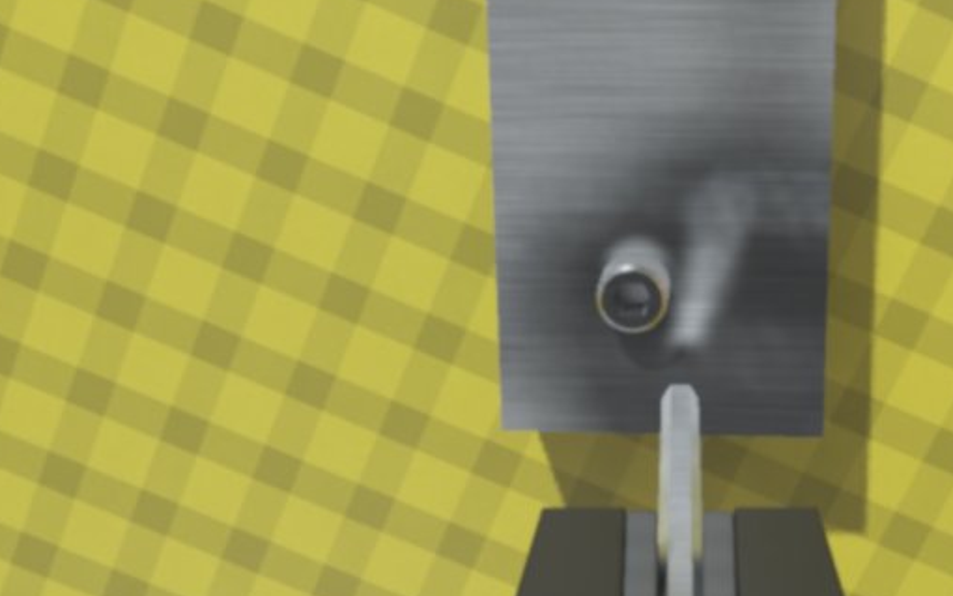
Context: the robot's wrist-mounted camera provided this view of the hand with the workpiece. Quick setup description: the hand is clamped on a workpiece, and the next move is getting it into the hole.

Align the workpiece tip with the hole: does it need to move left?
Yes
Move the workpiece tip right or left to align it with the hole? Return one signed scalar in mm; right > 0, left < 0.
-5
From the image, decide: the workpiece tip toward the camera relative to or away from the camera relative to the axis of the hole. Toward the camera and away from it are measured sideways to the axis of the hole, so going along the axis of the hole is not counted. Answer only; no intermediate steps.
Away
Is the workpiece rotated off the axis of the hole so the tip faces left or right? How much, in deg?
Left, 3°
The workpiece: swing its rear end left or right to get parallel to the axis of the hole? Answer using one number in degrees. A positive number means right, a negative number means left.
-3
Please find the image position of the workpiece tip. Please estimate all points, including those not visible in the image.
[680, 398]
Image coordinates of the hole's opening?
[631, 300]
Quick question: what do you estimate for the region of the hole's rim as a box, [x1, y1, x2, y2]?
[612, 282, 651, 317]
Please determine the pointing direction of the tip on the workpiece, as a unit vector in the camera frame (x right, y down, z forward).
[0.00, -0.27, 0.96]
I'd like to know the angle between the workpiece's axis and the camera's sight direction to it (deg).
23°
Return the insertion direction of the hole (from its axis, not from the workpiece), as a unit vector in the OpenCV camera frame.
[0.05, -0.27, 0.96]
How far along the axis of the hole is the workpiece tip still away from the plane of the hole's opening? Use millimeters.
1 mm
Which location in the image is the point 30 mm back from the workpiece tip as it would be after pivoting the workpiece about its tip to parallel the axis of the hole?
[655, 584]
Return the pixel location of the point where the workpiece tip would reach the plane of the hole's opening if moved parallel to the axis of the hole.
[680, 392]
